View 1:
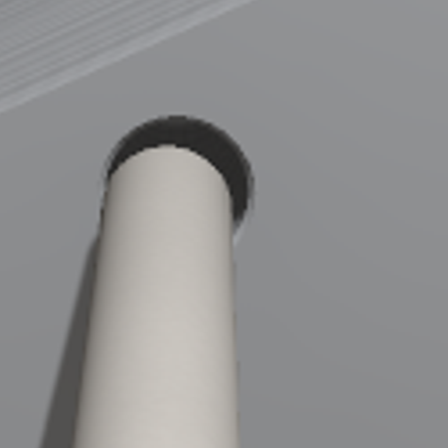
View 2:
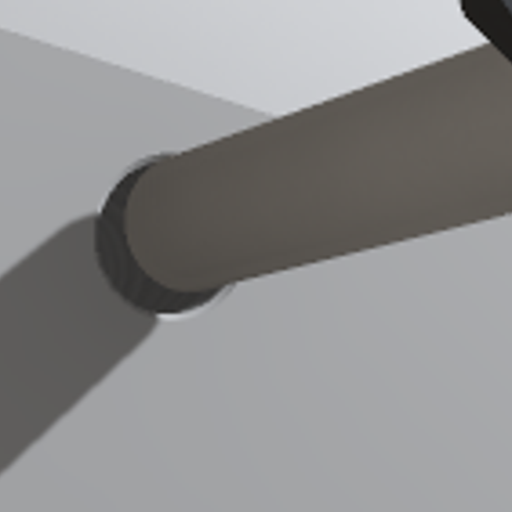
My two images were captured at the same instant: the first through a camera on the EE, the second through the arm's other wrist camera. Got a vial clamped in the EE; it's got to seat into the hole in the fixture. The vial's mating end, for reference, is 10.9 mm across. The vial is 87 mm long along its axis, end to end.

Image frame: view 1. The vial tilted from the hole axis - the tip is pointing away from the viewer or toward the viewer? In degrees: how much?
0°
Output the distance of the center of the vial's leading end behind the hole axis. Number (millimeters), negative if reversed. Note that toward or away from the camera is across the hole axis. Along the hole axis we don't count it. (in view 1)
0.0
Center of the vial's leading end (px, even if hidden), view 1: (166, 208)
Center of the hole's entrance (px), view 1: (176, 196)
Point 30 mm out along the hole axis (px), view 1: (175, 340)
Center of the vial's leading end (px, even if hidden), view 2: (185, 224)
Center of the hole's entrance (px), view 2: (174, 235)
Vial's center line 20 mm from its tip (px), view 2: (320, 182)
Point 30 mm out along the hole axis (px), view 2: (385, 175)
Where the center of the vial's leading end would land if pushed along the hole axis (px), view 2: (166, 229)
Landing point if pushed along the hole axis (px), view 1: (167, 196)
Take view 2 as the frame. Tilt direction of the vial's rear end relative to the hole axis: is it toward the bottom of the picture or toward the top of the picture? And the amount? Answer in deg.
0°
